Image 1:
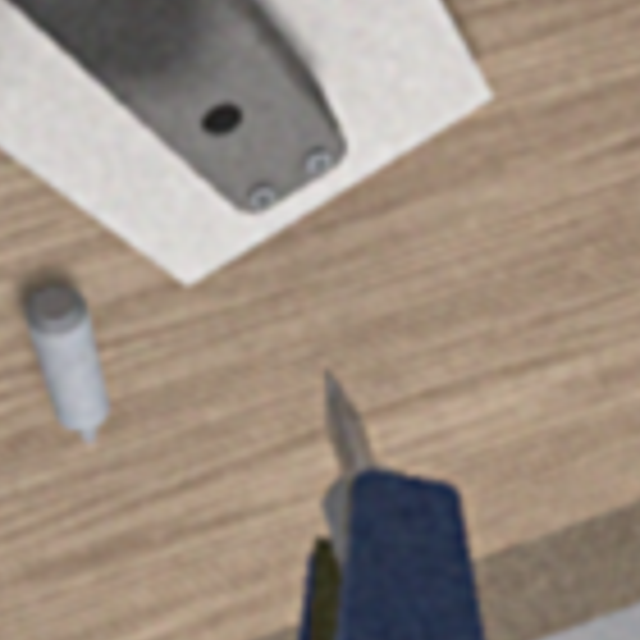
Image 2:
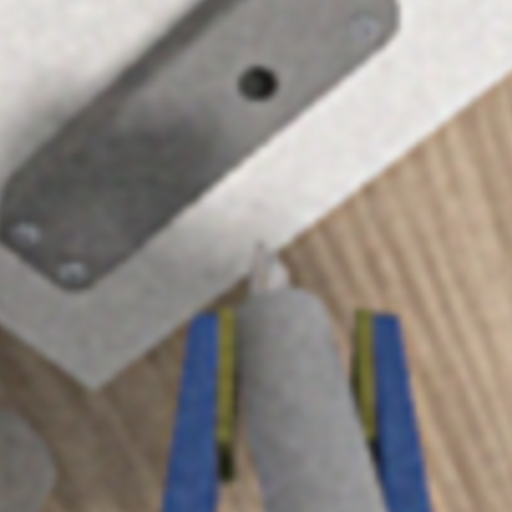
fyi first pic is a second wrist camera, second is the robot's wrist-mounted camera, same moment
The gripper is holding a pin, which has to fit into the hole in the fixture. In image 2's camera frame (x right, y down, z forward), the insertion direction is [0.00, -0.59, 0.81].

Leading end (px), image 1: (327, 370)
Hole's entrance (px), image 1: (222, 119)
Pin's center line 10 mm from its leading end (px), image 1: (350, 443)
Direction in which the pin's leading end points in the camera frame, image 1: [-0.29, -0.91, 0.28]
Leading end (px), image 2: (259, 243)
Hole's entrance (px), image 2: (257, 84)
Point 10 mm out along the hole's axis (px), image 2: (256, 117)
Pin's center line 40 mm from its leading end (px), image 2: (317, 482)
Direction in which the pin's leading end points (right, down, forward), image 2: [-0.15, -0.59, 0.79]
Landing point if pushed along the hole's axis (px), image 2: (262, 80)
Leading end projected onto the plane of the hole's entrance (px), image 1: (225, 123)

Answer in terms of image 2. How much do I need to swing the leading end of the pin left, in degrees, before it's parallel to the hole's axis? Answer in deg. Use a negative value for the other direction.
-8.7

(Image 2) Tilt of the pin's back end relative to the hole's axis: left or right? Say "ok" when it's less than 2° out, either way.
Right

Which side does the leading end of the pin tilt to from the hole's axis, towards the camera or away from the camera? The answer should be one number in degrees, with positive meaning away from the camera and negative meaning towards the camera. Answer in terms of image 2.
-0.2

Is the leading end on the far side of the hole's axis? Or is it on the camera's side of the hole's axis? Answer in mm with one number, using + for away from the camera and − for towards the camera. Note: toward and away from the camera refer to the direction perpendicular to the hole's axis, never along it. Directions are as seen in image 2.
-1
